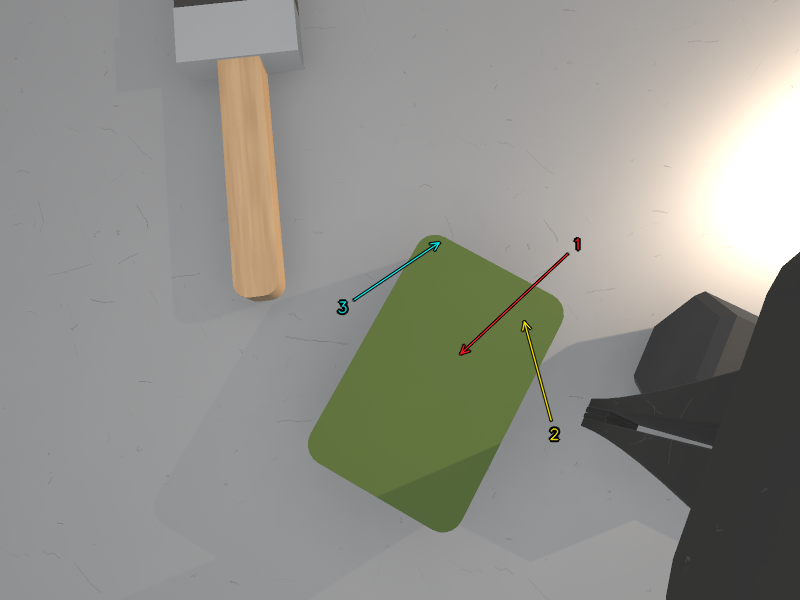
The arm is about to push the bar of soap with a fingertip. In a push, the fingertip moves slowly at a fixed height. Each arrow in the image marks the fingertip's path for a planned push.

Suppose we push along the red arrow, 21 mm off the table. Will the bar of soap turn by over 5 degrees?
No
